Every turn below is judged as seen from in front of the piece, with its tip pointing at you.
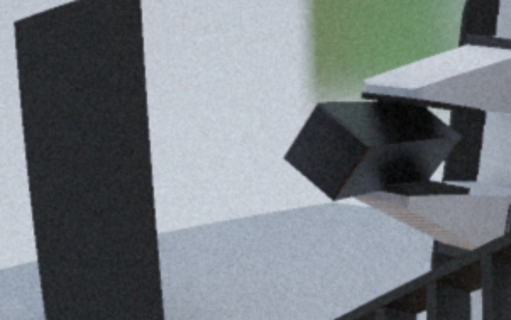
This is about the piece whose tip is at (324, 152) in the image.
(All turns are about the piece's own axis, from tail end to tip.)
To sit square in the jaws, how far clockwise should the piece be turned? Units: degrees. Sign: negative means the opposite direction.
-31
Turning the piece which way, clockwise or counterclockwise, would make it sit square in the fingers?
counterclockwise
